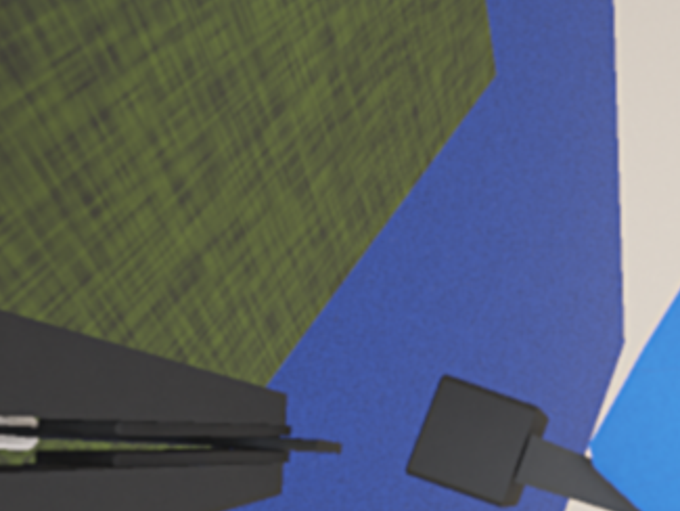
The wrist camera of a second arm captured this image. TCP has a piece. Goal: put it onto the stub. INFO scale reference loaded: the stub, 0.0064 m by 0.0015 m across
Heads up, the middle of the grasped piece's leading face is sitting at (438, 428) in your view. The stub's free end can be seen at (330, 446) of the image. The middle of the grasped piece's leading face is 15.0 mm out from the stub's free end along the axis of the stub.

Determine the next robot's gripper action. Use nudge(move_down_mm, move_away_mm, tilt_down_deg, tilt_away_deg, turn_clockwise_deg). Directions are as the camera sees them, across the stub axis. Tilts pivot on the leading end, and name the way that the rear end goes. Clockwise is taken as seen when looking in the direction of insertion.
nudge(3.1, -0.3, -17, -10, 0)
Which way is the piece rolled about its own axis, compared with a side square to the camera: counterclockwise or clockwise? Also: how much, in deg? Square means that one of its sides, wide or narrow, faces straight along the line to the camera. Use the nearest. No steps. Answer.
0 degrees
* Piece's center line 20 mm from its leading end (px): (581, 478)
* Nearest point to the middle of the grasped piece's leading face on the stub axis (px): (436, 451)
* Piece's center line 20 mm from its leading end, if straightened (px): (586, 434)
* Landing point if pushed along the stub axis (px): (332, 423)
